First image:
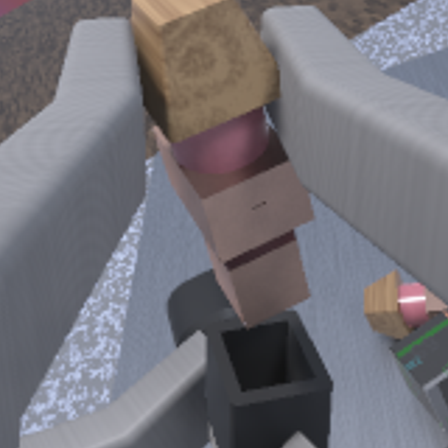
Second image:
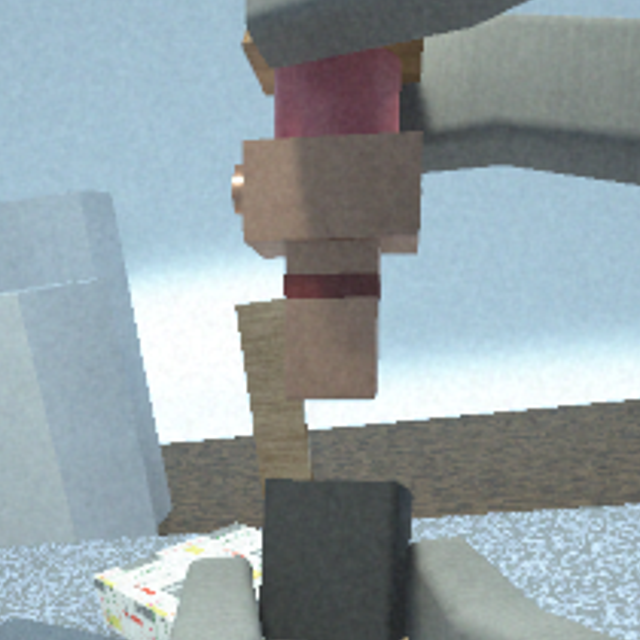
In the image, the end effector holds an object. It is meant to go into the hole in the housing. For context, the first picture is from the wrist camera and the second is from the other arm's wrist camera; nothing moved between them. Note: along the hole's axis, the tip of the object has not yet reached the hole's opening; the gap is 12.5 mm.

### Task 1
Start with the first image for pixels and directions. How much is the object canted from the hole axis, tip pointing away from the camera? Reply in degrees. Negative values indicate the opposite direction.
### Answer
5

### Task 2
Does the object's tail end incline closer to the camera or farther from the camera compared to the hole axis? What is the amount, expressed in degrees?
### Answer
Closer, 5°

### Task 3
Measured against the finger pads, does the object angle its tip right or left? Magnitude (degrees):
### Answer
Right, 13°

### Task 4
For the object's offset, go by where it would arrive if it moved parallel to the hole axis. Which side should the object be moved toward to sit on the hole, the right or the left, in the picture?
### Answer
right

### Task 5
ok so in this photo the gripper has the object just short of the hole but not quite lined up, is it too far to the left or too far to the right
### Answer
too far to the left

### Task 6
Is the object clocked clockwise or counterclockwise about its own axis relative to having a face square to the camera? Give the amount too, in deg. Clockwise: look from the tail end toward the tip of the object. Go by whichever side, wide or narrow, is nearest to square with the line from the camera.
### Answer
Counterclockwise, 15°

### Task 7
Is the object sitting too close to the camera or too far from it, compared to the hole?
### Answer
Too far

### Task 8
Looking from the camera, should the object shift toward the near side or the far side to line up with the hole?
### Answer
Near side

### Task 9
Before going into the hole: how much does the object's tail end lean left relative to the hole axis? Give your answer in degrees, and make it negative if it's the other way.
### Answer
13

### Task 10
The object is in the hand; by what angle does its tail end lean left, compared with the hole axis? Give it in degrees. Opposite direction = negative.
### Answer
13

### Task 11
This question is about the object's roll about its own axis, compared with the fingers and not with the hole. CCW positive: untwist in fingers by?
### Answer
-14°

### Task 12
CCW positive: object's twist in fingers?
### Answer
+14°
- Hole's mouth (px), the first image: [266, 354]
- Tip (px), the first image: [262, 290]
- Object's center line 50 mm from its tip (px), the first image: [193, 42]
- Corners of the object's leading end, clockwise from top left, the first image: [219, 282], [276, 255], [308, 298], [247, 328]
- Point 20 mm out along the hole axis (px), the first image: [268, 263]
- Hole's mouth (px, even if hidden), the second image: [342, 487]
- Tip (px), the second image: [333, 399]
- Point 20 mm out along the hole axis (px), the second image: [350, 346]
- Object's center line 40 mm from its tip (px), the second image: [336, 88]
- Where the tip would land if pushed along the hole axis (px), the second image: [328, 486]
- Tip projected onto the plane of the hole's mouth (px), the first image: [261, 345]

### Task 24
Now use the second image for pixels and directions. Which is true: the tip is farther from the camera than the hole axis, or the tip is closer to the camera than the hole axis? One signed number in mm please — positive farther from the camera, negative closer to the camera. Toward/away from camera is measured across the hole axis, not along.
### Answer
0

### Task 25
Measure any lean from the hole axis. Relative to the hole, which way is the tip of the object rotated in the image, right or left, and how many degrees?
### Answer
Right, 2 degrees

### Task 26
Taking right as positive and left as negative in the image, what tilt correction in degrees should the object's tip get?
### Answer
-2°
